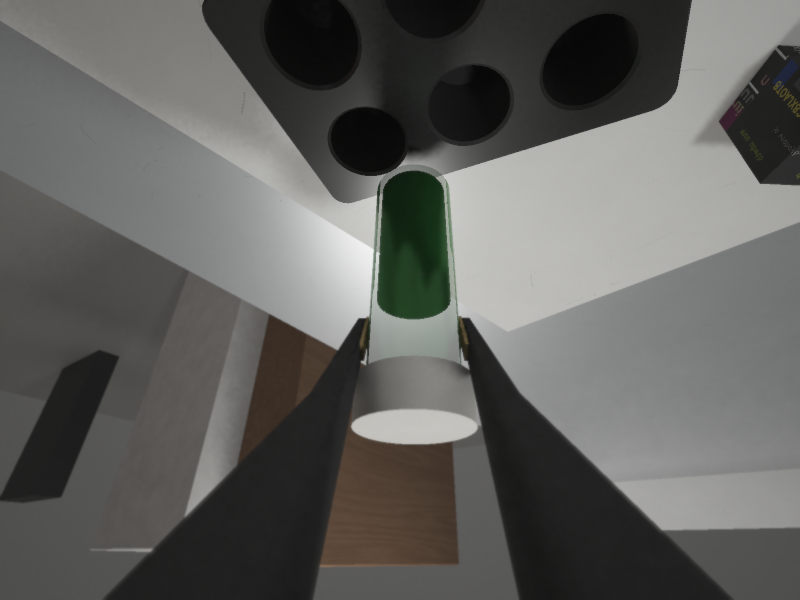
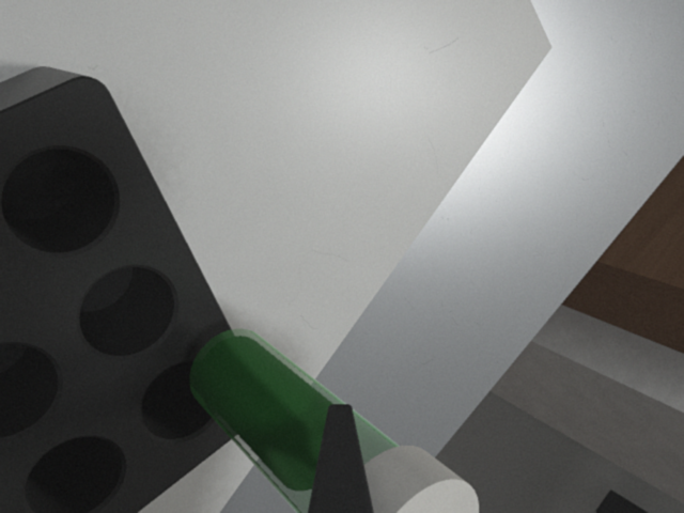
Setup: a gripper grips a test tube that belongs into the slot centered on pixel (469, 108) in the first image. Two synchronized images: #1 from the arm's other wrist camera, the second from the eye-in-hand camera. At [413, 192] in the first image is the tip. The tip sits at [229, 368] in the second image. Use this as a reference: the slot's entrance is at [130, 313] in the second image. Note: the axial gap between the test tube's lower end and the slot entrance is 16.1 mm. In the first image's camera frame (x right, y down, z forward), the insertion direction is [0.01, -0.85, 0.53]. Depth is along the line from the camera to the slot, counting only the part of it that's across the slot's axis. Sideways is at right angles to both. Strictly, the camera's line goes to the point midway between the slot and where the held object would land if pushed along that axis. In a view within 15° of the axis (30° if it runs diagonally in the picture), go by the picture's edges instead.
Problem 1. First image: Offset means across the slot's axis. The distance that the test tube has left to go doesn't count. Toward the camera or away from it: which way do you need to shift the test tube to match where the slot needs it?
Toward
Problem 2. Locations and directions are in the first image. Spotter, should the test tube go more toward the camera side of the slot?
Yes
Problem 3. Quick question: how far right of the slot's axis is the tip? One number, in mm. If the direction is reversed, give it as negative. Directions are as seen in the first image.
-22.6
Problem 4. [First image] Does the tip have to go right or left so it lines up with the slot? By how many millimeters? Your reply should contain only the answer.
22.6 mm right
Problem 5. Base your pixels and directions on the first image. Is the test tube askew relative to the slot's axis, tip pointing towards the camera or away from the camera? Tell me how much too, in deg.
0.4 deg away
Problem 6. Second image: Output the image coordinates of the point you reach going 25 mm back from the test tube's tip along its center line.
[268, 404]
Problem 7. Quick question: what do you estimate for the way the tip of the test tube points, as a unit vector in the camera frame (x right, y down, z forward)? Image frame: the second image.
[-0.59, -0.29, 0.76]
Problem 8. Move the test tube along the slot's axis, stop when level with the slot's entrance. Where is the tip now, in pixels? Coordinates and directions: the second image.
[208, 348]
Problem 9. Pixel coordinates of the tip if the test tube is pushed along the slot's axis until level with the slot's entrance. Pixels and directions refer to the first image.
[413, 164]
